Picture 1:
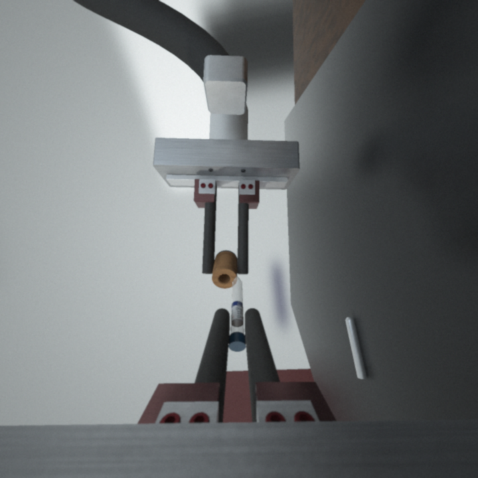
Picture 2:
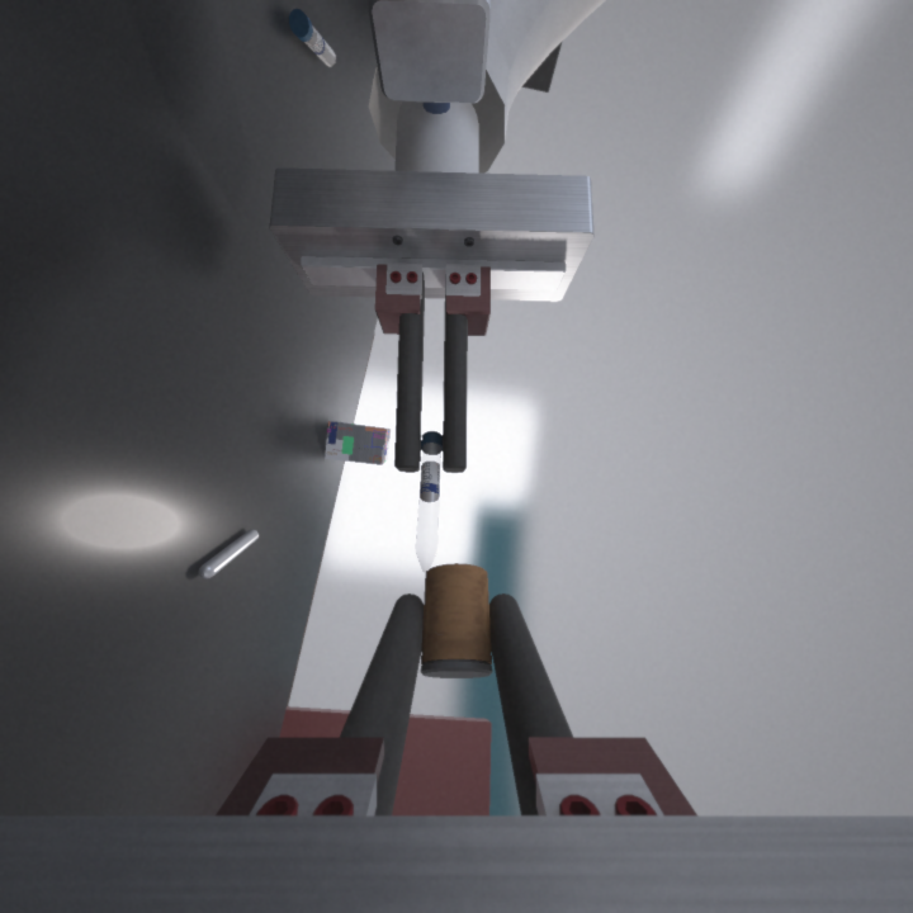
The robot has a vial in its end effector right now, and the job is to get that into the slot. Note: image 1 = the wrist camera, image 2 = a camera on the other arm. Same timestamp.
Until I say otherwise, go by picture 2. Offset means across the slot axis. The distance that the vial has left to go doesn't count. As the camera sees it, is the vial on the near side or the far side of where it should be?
the near side

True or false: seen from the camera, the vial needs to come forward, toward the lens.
False

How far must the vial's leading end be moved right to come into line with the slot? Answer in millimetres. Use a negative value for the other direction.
12.5

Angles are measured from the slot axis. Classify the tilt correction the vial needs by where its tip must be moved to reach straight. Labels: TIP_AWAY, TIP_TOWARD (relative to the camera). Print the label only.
TIP_AWAY

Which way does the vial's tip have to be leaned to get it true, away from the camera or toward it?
Away

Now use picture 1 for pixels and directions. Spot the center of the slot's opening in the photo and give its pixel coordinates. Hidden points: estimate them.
[224, 279]

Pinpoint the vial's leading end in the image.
[237, 277]

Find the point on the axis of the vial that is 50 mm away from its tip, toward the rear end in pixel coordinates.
[237, 320]

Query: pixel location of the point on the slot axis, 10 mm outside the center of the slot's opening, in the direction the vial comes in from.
[223, 285]

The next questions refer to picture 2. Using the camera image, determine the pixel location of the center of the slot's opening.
[456, 573]

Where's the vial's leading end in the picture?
[425, 571]

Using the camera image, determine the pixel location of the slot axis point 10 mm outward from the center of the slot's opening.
[456, 550]

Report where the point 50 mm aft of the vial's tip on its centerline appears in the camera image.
[430, 469]

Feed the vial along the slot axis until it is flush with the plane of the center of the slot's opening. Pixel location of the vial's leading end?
[425, 571]

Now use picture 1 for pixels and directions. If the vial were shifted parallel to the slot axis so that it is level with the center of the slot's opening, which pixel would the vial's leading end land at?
[237, 277]
